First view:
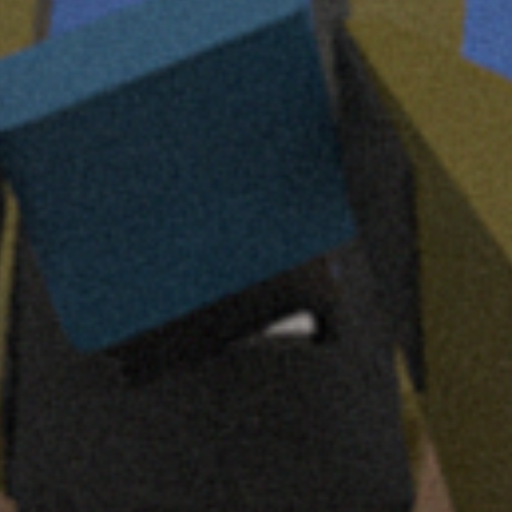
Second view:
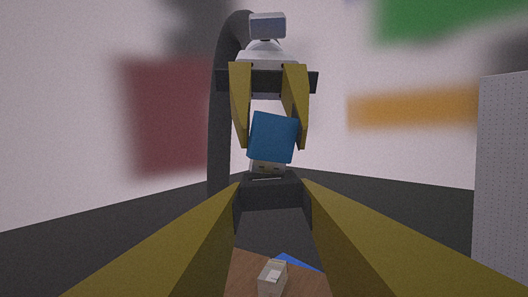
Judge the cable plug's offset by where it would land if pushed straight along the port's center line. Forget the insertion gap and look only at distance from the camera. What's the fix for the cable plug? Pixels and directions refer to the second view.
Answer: Move it toward the camera.

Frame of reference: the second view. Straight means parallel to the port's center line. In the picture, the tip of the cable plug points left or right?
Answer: left
